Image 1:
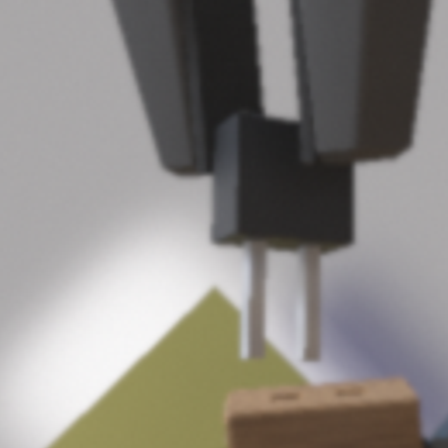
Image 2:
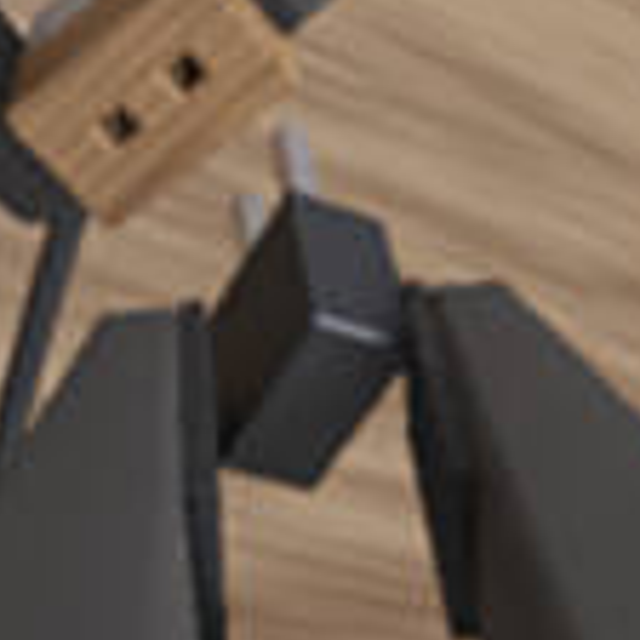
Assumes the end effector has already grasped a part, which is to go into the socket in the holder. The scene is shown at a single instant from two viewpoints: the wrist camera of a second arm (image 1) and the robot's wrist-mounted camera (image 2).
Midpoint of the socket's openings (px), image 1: (319, 394)
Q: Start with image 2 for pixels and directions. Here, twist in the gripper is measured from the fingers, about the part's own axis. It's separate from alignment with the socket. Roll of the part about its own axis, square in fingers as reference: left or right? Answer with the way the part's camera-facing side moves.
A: Right
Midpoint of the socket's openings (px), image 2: (151, 102)
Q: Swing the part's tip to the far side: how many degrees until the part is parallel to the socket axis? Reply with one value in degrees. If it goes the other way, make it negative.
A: 14
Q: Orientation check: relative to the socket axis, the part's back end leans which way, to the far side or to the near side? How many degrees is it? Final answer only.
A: 14° to the far side
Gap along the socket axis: 3.0 mm
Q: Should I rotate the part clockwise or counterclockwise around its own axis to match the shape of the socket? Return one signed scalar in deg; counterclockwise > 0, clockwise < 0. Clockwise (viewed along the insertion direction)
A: -24
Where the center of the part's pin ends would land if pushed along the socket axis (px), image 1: (282, 381)
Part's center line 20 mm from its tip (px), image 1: (282, 211)
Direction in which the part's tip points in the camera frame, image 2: [-0.12, -0.63, 0.77]
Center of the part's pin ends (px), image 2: (265, 168)
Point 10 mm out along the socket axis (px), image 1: (313, 313)
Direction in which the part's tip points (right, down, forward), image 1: [-0.01, 1.00, -0.03]
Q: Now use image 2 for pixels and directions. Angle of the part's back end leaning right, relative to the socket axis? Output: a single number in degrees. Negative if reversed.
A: 4
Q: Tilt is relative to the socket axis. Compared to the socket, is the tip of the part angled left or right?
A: Left.
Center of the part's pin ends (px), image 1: (280, 359)
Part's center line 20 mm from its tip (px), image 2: (294, 312)
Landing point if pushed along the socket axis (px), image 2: (263, 156)
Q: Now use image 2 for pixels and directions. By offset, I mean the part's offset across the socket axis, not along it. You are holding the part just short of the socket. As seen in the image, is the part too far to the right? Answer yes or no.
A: Yes
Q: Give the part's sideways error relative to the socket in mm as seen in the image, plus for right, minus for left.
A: +10.0 mm
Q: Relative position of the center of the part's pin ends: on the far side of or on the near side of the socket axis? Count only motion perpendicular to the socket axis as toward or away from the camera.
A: Far side
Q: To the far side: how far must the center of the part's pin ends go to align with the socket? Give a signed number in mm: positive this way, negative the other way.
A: -5.8
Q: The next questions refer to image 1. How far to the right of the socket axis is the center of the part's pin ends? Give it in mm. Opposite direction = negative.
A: -4.6
